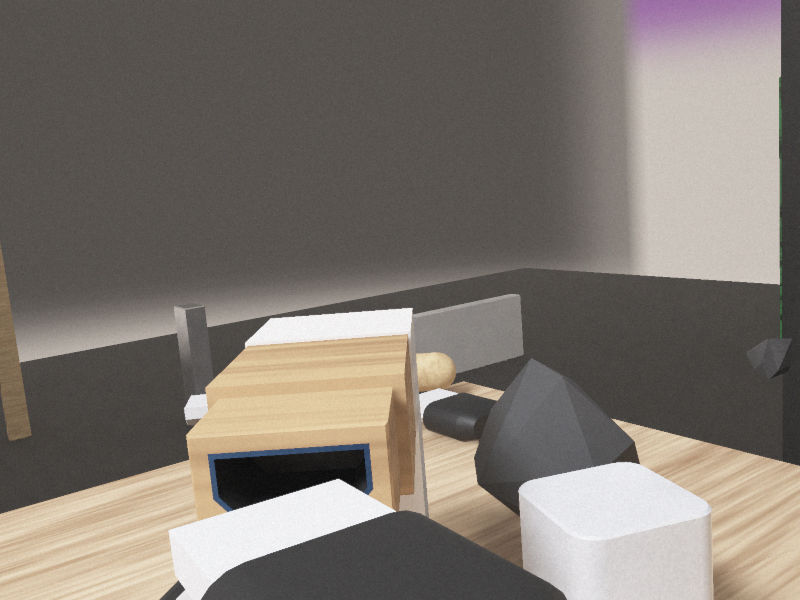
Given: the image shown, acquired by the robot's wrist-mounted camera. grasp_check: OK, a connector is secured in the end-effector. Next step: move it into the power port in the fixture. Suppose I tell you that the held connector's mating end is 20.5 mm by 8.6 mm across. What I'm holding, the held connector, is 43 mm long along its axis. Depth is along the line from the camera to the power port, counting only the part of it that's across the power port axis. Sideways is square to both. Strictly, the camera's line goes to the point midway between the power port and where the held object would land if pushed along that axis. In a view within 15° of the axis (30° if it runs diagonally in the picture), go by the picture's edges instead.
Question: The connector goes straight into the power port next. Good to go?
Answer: No. Swing the connector's rear end 27° left and 19° to the far side, pivoting on its tip. Move the connector 0.1 cm right and 0.2 cm to the far side. Then slide it straight in.
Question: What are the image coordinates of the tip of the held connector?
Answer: (262, 538)
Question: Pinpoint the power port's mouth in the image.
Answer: (292, 485)
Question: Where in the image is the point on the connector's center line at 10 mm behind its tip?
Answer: (296, 568)
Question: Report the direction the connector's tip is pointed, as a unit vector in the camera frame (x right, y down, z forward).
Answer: [-0.51, -0.05, 0.86]
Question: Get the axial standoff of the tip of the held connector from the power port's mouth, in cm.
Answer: 2.0 cm
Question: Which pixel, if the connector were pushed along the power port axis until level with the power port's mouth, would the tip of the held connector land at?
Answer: (291, 473)
